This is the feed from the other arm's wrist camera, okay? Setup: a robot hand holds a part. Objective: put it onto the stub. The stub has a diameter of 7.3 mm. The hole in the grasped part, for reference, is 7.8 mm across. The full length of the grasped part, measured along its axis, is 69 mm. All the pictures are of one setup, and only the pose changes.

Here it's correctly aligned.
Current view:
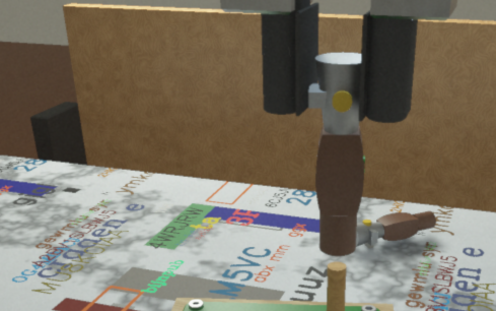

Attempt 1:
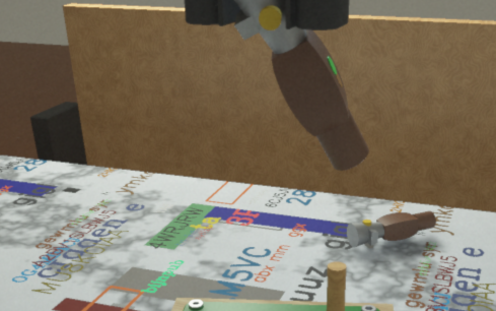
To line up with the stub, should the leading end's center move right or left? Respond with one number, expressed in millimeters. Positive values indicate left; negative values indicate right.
+4

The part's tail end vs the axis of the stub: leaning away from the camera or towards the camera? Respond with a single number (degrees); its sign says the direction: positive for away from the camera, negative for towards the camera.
-13

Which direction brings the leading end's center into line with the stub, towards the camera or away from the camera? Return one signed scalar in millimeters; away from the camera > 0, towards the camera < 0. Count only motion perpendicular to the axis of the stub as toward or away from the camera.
+3
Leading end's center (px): (351, 158)
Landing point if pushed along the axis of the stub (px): (346, 269)

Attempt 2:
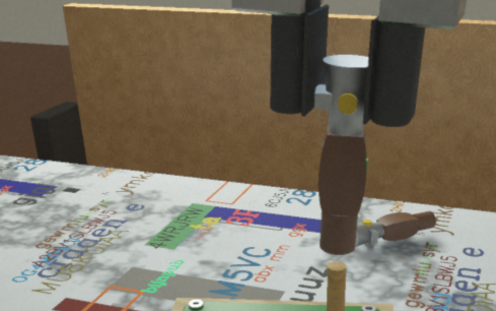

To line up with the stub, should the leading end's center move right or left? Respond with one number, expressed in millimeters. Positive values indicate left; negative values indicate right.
0

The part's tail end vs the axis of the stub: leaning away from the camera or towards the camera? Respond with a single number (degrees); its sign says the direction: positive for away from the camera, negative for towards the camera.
-1

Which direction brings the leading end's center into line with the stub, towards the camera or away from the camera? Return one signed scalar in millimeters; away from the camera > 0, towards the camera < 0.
-4
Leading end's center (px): (337, 247)
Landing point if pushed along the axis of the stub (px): (336, 261)

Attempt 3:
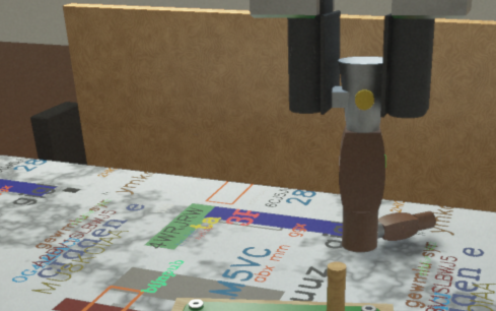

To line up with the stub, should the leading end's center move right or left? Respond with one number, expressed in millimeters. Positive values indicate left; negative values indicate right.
+8

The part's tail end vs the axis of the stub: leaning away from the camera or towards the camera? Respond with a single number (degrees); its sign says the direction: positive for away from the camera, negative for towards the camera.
+4

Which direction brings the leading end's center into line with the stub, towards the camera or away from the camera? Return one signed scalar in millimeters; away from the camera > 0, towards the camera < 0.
-9
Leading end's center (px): (359, 246)
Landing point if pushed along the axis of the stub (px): (359, 255)

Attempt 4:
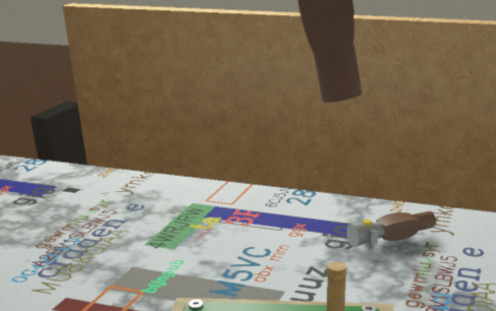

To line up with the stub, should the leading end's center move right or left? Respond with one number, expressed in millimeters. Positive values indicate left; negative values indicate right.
0

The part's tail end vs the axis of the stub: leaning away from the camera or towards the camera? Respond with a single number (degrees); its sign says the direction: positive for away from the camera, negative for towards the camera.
+6

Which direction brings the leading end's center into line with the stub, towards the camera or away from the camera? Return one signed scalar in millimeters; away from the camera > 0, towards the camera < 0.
0
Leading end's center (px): (342, 98)
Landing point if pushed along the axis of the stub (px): (337, 265)

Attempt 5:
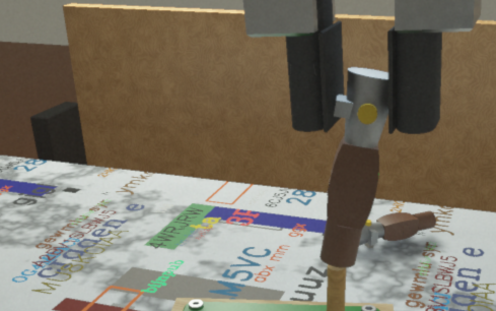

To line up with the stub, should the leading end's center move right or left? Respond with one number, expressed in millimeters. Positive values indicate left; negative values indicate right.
0

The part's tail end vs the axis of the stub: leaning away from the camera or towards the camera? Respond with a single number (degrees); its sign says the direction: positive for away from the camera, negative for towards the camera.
+4

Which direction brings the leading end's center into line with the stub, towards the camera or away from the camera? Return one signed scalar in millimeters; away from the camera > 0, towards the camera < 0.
0
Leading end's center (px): (337, 260)
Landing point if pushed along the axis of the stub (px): (337, 266)

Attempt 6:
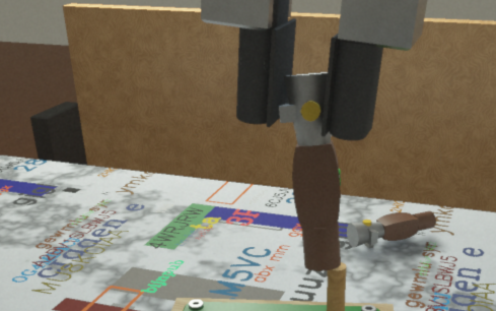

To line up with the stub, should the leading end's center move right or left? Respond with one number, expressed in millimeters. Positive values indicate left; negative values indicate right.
-5

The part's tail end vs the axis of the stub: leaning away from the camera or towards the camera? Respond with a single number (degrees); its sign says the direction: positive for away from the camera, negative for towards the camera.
+12

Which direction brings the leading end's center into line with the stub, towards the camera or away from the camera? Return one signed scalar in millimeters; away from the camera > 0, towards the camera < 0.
+3
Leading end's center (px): (322, 266)
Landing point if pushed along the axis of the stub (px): (322, 269)

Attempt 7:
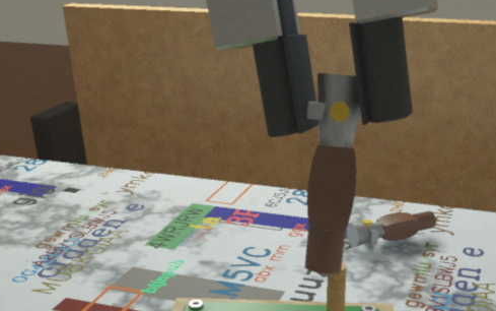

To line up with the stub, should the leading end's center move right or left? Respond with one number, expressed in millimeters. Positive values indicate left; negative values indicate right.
-5

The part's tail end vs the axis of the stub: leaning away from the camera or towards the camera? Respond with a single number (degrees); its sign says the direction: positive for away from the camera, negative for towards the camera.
+14

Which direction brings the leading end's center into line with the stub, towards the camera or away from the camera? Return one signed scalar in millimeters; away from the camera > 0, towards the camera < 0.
+6
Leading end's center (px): (322, 269)
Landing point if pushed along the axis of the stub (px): (322, 273)
